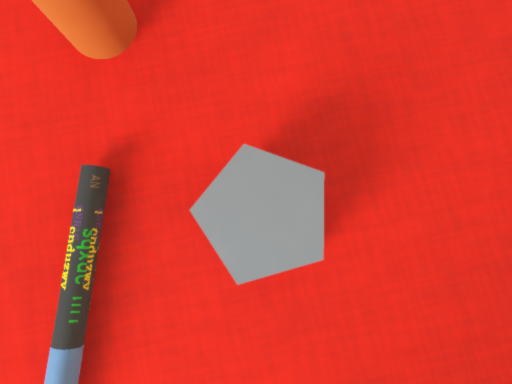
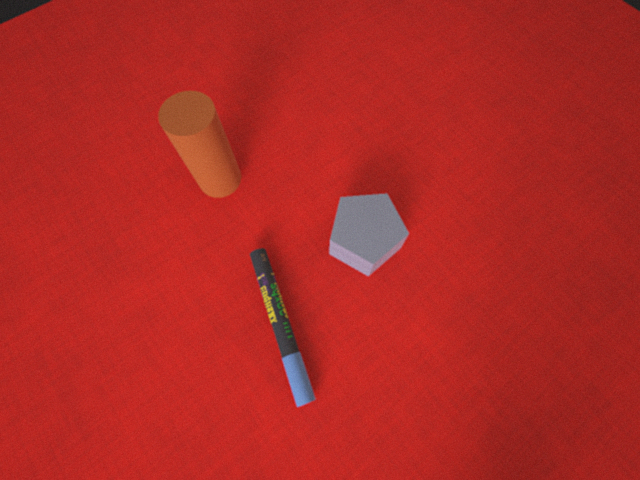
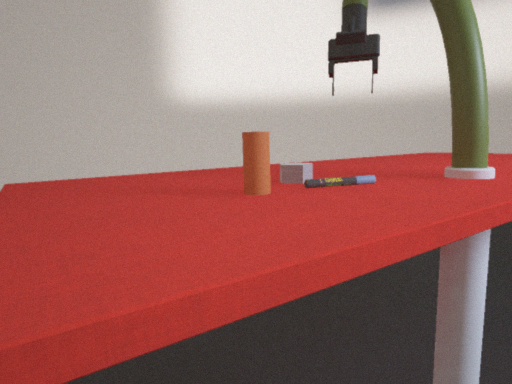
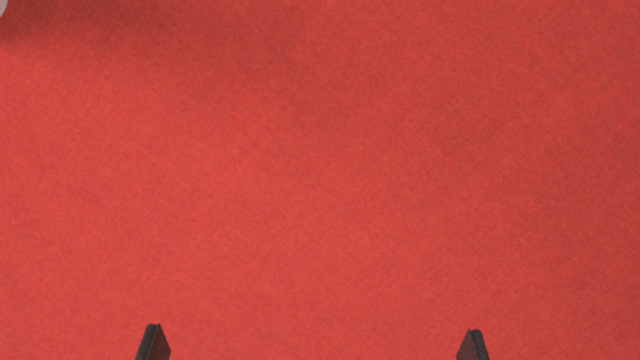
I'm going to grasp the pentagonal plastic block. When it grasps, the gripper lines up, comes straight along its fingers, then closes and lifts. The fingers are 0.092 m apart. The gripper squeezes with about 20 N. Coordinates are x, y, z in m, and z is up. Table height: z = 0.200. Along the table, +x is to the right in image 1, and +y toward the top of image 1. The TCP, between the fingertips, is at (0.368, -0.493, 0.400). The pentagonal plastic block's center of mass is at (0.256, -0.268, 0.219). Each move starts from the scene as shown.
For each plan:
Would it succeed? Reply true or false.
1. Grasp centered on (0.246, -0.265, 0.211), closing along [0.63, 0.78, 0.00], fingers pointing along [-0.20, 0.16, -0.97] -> true
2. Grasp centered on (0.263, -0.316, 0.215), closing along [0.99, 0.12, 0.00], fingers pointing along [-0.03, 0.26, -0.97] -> false
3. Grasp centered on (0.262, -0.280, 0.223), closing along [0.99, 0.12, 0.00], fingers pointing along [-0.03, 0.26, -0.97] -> true
